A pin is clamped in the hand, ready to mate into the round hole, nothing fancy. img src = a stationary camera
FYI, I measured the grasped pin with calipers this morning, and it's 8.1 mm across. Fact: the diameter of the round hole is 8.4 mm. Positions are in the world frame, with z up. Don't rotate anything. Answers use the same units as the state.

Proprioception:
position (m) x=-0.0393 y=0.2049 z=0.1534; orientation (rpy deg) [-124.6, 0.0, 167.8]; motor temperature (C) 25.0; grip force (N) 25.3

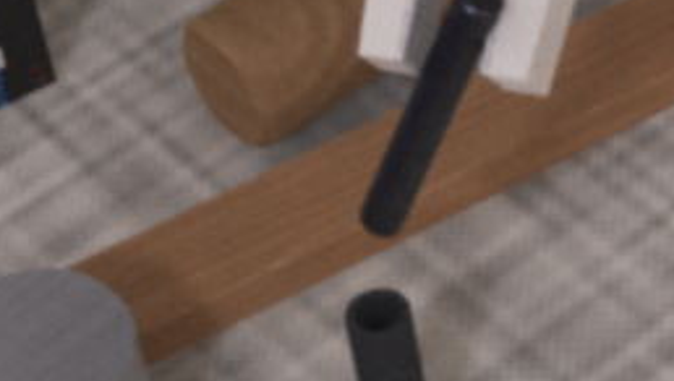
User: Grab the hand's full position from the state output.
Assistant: x=-0.0393 y=0.2049 z=0.1534

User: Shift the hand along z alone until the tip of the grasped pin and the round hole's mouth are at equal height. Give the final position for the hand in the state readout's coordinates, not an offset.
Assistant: x=-0.0393 y=0.2049 z=0.1363
